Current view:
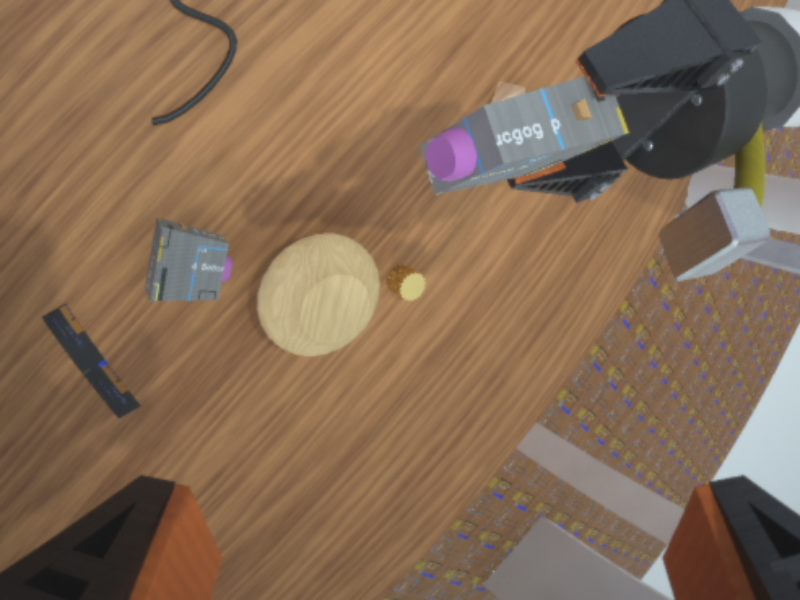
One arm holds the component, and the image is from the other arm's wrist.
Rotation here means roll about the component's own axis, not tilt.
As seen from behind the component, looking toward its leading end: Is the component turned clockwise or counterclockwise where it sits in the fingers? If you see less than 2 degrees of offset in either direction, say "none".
Counterclockwise
